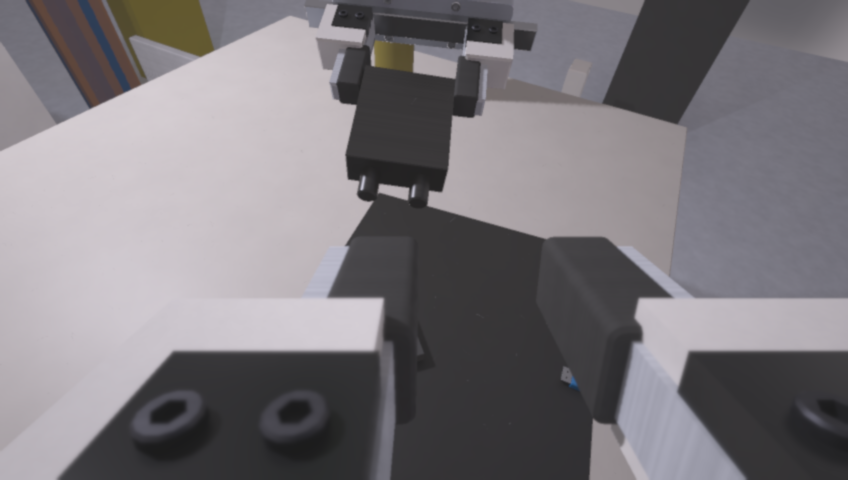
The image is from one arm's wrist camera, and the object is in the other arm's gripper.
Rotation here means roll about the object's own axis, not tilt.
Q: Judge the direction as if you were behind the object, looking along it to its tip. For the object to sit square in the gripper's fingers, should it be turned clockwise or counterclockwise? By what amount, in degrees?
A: 4° clockwise

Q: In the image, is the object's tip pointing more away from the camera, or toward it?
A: Toward
